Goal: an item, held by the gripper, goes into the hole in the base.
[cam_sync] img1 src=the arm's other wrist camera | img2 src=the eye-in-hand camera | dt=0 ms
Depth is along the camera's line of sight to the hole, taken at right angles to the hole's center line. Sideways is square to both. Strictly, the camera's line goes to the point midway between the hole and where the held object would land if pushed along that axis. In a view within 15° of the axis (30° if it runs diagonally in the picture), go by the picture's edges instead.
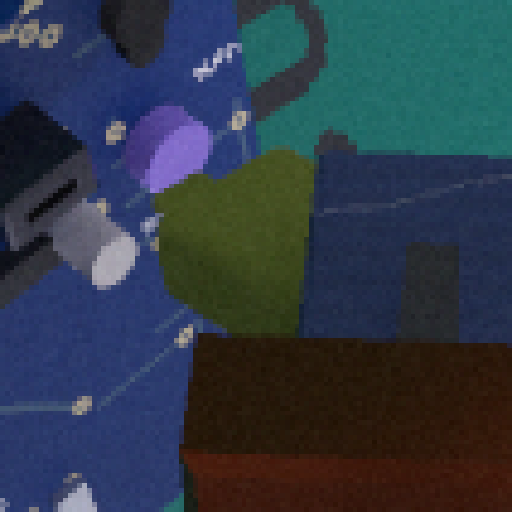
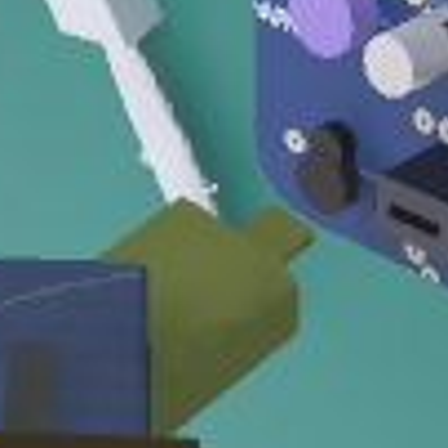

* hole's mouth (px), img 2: (414, 222)
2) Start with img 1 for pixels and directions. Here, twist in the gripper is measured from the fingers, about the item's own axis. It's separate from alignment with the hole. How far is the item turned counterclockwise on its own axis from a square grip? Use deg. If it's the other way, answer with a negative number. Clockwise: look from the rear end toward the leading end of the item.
0
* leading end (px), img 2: (294, 220)
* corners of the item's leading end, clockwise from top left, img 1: (149, 197), (197, 169), (199, 180), (151, 209)
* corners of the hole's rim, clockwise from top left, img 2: (390, 203), (439, 226), (438, 240), (389, 218)
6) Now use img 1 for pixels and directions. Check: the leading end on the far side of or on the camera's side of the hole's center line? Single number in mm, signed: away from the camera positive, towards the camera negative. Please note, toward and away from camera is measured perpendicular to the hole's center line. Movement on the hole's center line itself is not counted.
2.6
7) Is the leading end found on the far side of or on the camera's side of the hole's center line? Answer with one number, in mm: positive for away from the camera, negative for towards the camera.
2.6
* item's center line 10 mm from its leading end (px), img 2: (203, 292)
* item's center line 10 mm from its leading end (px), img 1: (262, 240)
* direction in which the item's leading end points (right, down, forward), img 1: [-0.72, -0.41, 0.56]
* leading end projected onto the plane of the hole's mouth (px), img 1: (122, 148)
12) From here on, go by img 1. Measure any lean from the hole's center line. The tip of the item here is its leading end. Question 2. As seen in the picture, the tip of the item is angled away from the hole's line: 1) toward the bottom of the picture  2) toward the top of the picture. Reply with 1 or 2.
1
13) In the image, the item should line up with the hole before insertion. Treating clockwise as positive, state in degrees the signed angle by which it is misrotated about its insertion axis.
+9°
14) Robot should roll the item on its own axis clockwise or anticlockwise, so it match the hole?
anticlockwise
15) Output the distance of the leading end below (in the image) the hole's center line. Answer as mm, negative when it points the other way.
-6.2
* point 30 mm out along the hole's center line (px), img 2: (127, 384)
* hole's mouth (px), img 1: (53, 201)
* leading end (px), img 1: (174, 189)
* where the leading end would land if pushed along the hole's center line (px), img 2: (347, 192)
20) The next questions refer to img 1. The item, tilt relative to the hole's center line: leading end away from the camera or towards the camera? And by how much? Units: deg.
10° away
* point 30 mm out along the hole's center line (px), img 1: (333, 430)
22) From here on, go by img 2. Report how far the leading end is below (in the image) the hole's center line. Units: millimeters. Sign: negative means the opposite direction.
-4.4
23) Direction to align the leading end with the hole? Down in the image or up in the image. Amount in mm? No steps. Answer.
4.4 mm down
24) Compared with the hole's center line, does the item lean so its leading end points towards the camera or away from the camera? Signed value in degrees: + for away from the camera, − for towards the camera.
-8
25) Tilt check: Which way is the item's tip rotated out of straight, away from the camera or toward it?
The tip is rotated 8° toward the camera.
